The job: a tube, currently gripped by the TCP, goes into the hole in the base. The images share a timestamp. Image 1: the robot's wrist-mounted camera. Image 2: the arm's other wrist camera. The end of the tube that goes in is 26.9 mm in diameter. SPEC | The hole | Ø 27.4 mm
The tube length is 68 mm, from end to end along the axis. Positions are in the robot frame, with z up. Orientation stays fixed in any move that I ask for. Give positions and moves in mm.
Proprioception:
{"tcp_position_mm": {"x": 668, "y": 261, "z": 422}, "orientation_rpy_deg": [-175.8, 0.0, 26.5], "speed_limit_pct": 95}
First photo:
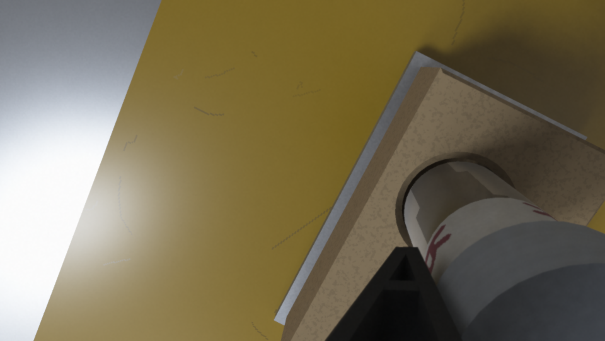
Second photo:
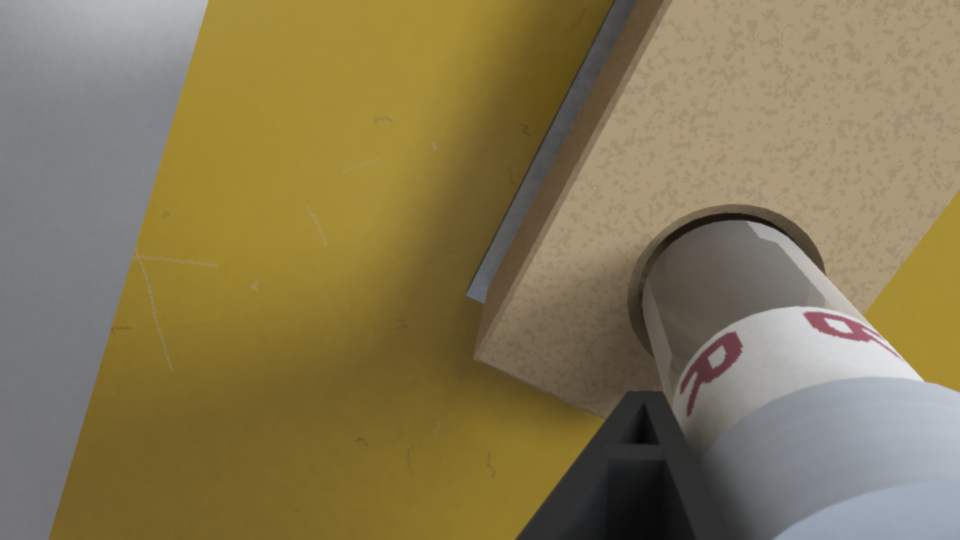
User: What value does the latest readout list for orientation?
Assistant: [-175.8, 0.0, 26.5]
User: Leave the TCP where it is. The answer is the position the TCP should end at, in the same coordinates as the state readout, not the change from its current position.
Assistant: {"x": 668, "y": 261, "z": 422}
